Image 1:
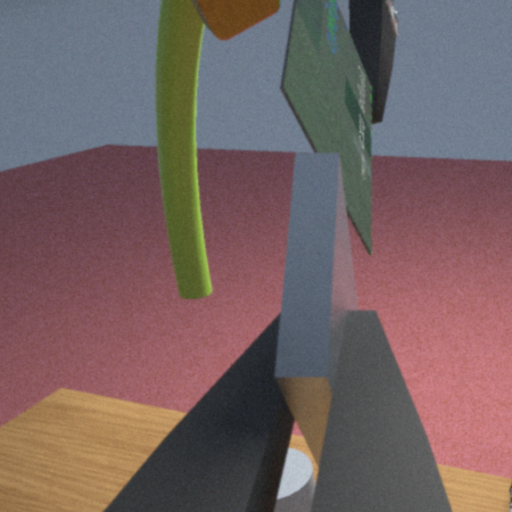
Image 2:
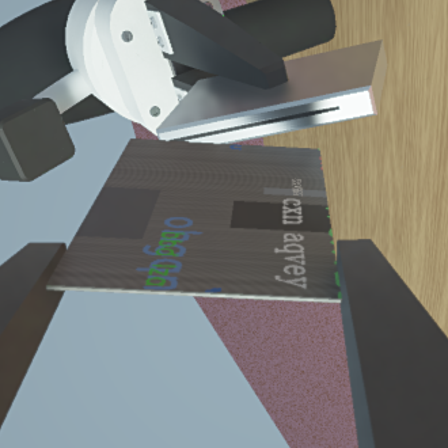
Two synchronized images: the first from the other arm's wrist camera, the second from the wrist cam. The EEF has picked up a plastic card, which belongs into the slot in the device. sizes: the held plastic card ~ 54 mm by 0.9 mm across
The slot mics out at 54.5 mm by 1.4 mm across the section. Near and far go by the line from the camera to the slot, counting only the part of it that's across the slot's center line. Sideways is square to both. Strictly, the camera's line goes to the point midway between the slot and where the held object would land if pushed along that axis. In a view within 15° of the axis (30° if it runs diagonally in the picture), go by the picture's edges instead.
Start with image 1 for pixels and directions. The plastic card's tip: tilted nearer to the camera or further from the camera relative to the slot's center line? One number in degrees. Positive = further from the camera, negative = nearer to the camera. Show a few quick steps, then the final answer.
Tip at [332, 183]
50 mm back along its center line: [338, 74]
If it were straight, that would be at [340, 43]
The difference has a component of 28.6 px further from the camera
At about 2.88 px/mm, that's 28.6 / 2.88 = 9.9 mm
Its back end leans asin(9.9 / 50) = 11° that way, so its tip points nearer to the camera
Answer: -11

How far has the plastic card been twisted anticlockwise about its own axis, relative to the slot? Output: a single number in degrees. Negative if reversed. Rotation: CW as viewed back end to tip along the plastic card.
-18

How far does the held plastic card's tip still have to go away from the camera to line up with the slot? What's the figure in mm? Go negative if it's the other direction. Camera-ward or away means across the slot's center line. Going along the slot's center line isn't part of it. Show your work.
Image 1: tip at [332, 183], slot at [331, 237]
Image 2: tip at [225, 144], slot at [251, 125]
Let g be the gap along the axis, d the offset away from image 1's camera, and s the offset to the right in image 1
s ≈ -0.7 mm
In image 1 it looks 13.3 mm out along the axis: 0.82 g - 0.57 d = 13.3
In image 2 it looks -3.6 mm across the axis (right is positive): 0.61 d + 0.79 s = -3.6
Solving: g = 12.7 mm, d = -5.0 mm
Answer: 5.0

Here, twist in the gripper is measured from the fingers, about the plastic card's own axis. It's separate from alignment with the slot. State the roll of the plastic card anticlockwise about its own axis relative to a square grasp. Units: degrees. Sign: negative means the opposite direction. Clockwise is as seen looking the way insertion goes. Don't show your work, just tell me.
-4

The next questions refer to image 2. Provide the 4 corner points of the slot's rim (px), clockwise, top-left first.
[171, 139], [336, 106], [337, 110], [172, 143]

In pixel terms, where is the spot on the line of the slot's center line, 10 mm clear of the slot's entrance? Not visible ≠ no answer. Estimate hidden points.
[244, 138]

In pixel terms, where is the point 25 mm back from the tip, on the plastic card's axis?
[219, 175]

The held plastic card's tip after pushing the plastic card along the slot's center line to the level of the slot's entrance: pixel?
[236, 128]

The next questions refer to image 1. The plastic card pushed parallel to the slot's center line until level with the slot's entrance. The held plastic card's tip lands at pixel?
[329, 225]

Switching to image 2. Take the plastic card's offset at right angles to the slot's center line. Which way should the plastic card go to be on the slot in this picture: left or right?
right

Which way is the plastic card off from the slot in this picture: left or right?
left
